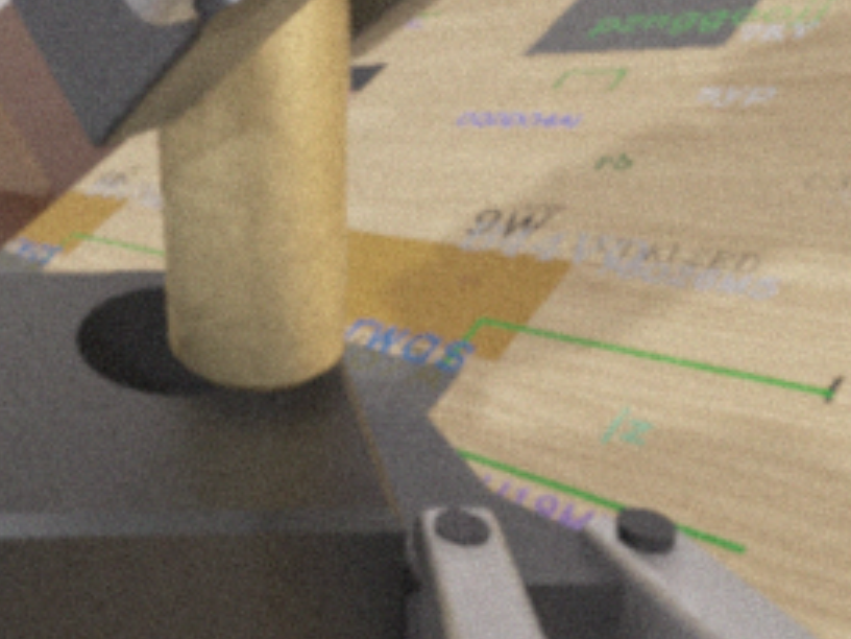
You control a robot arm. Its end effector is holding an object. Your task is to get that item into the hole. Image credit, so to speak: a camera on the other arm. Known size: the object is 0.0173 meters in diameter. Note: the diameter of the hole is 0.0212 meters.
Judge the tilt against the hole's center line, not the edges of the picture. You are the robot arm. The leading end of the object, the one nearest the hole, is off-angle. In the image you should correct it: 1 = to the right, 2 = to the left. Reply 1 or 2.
2
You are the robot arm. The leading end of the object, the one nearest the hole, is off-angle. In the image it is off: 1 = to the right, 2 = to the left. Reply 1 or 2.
1
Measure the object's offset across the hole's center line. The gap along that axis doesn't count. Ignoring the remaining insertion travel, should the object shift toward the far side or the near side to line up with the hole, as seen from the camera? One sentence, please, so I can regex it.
It should shift toward the far side.
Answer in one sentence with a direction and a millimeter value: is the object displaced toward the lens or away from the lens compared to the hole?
It is displaced 3.3 mm toward the lens.
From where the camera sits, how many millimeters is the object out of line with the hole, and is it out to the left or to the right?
8.2 mm, to the right
